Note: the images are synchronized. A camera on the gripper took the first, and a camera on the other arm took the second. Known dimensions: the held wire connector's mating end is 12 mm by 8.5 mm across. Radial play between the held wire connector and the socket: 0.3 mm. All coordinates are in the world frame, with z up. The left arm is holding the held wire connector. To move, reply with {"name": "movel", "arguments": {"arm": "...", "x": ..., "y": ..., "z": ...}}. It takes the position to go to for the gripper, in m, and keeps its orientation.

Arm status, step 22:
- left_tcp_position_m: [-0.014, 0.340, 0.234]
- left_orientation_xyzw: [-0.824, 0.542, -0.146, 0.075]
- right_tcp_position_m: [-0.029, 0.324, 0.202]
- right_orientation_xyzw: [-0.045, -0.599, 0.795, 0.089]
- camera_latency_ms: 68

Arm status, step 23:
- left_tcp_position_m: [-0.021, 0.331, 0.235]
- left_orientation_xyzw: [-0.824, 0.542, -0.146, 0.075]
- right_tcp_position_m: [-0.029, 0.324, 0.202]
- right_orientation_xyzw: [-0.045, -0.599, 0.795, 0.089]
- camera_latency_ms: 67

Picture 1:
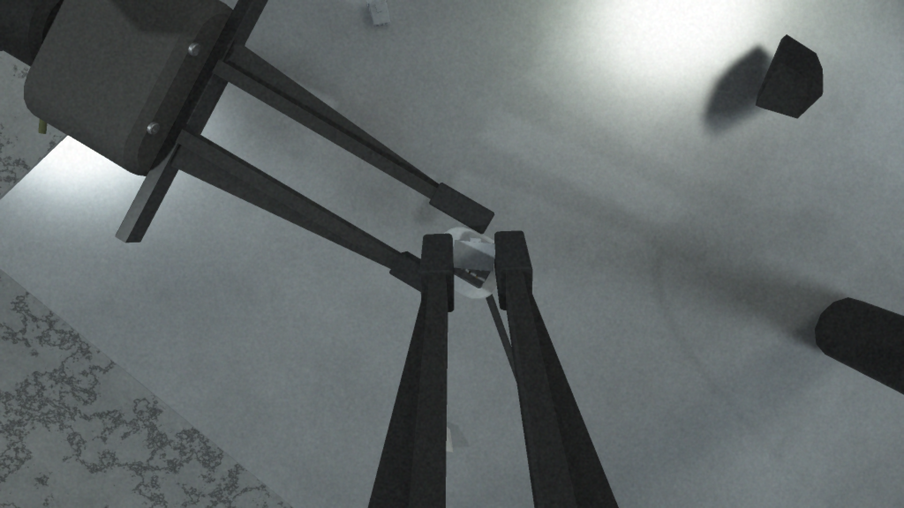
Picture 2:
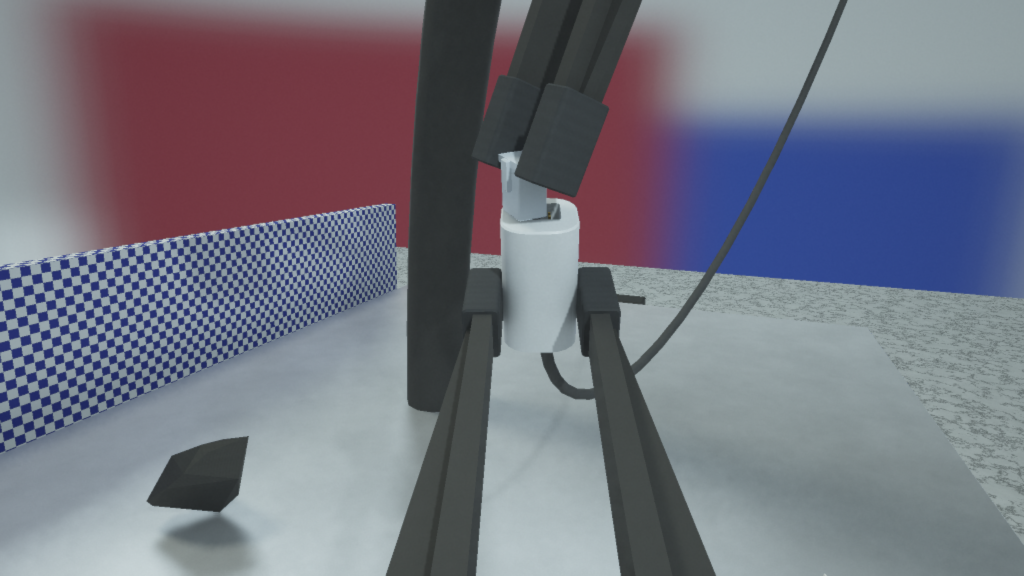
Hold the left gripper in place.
{"name": "movel", "arguments": {"arm": "left", "x": -0.021, "y": 0.331, "z": 0.235}}
